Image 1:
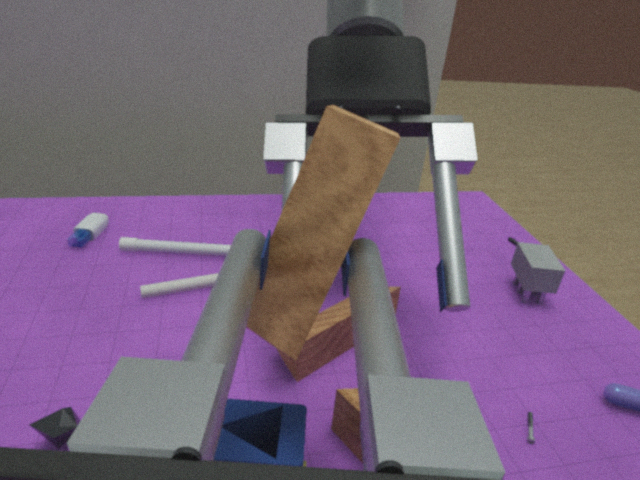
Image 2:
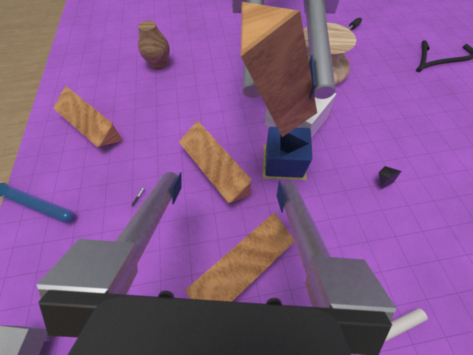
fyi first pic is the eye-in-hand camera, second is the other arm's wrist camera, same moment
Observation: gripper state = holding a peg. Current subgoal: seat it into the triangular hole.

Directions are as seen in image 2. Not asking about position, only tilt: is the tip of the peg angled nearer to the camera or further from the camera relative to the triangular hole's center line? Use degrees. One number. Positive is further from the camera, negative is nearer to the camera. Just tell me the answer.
+14
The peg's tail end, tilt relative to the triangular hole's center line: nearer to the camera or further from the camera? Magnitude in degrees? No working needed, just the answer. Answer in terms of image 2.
14° nearer
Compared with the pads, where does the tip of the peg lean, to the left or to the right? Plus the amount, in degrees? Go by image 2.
19° right
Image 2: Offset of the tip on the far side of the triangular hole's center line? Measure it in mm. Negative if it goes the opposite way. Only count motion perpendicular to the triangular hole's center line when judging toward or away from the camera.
-6.0
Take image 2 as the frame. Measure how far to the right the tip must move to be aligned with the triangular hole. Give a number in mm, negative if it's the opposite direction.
+3.0
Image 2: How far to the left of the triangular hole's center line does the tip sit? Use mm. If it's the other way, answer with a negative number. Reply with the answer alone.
+3.0
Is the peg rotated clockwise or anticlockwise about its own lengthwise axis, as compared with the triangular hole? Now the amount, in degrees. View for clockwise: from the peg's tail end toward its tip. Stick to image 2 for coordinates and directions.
1° anticlockwise
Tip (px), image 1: [275, 336]
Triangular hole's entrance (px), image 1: [259, 428]
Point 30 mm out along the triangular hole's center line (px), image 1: [262, 373]
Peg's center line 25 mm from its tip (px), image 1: [299, 284]
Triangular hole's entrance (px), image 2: [289, 142]
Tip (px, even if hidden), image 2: [293, 117]
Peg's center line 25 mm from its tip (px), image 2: [287, 100]
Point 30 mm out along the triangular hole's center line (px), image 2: [295, 123]
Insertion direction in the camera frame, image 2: [0.03, 0.40, 0.92]
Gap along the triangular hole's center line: 45.2 mm
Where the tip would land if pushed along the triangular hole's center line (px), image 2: [285, 147]
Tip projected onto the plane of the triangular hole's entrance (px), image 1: [270, 421]
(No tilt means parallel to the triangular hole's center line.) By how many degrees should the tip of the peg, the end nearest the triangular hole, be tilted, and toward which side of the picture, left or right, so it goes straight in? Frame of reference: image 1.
19° to the right
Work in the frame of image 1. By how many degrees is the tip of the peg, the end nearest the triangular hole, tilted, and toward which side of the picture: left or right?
19° to the left
